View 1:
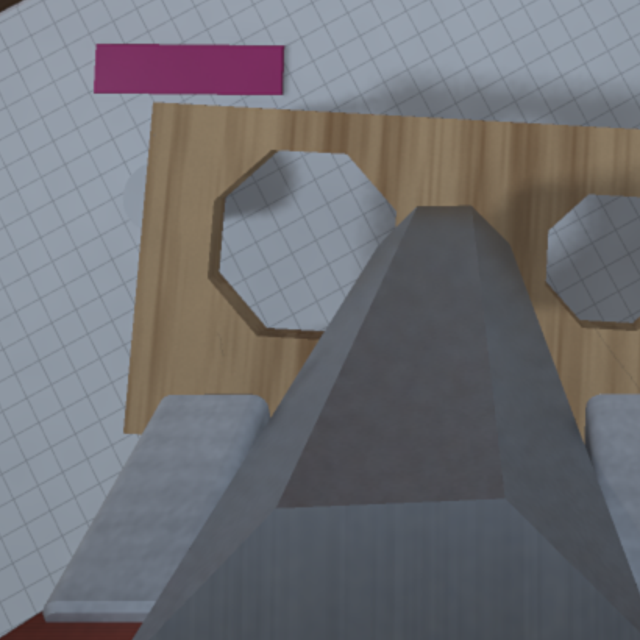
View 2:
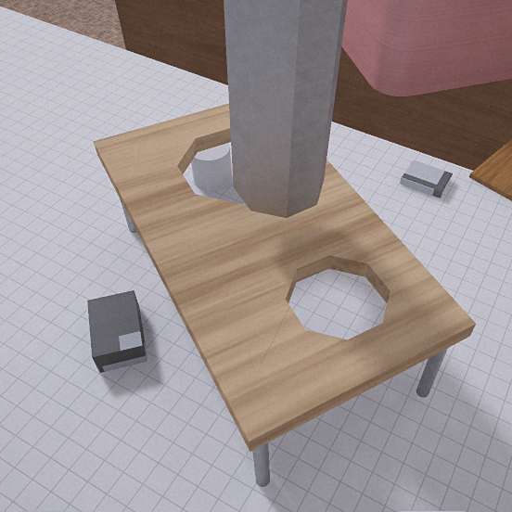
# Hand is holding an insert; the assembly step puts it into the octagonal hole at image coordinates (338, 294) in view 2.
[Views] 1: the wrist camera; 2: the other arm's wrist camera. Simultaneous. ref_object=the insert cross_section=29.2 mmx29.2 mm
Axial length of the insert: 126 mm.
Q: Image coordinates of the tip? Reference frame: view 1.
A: (444, 271)

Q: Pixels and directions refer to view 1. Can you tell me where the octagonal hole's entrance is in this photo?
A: (612, 262)

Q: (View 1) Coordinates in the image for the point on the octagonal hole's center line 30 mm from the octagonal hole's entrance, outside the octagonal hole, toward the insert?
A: (630, 290)

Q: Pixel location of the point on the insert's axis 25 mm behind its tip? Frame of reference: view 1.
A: (441, 300)

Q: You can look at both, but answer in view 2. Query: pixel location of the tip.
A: (279, 183)

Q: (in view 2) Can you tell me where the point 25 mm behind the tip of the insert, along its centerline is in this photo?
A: (281, 126)

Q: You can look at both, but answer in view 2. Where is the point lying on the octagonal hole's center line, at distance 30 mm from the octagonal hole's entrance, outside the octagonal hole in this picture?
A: (346, 232)

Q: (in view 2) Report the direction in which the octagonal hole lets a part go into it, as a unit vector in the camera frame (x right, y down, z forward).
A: [-0.04, 0.65, 0.76]

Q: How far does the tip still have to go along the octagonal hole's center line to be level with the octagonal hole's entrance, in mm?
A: 17.9 mm

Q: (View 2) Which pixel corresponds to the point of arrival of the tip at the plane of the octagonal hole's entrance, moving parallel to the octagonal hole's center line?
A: (279, 220)

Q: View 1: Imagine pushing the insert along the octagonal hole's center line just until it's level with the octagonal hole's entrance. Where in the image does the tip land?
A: (451, 256)

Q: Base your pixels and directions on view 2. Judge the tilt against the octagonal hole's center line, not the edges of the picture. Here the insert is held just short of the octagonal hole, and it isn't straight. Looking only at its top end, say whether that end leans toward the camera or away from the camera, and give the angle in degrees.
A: Toward the camera, 4.1°

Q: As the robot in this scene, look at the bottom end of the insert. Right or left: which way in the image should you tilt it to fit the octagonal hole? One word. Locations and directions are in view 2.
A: right

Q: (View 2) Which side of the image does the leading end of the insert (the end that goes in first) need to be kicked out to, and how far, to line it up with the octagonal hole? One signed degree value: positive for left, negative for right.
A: -2.3°

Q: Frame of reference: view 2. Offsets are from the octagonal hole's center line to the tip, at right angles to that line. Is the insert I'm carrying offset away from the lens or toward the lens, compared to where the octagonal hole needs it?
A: It's offset away from the lens.

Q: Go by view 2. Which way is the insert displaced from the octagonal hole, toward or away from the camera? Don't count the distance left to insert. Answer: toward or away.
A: away

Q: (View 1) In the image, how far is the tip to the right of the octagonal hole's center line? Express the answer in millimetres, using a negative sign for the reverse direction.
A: -39.8
